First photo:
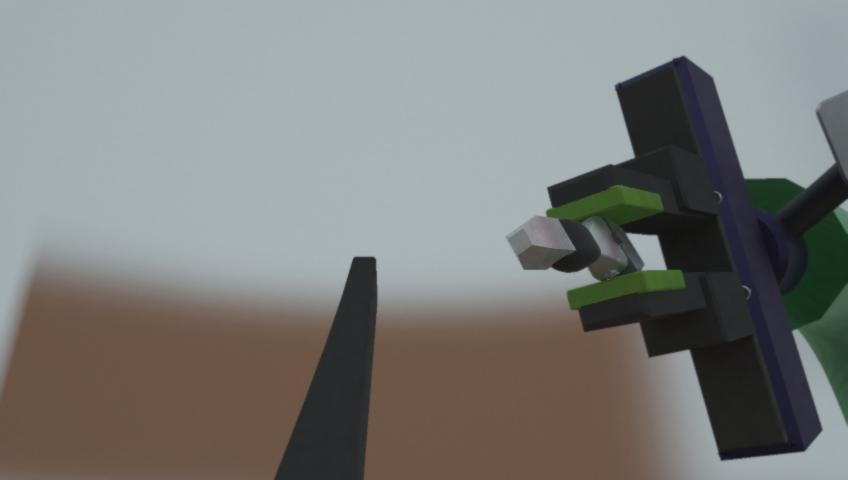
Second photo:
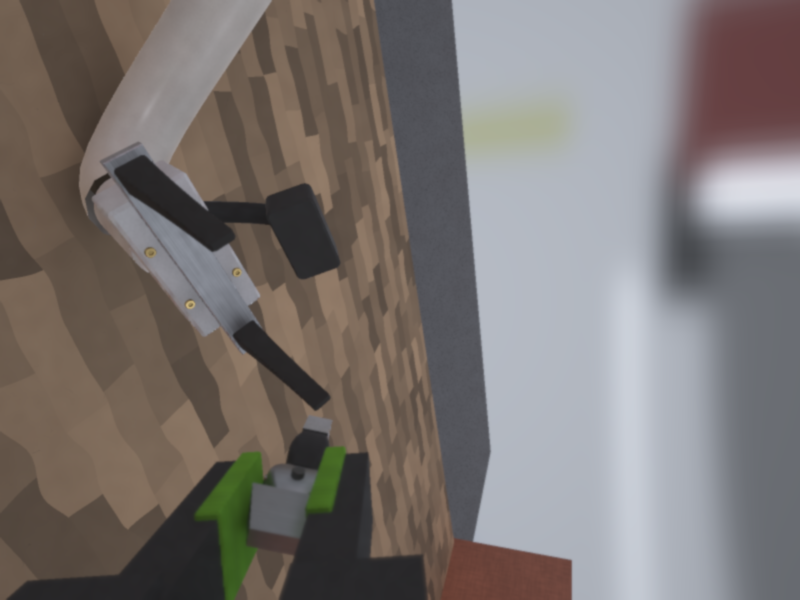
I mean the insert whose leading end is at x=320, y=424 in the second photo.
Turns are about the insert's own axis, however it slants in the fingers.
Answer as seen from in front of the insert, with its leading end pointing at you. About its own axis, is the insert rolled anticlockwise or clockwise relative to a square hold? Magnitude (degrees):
16° anticlockwise

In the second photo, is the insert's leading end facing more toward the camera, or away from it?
Away
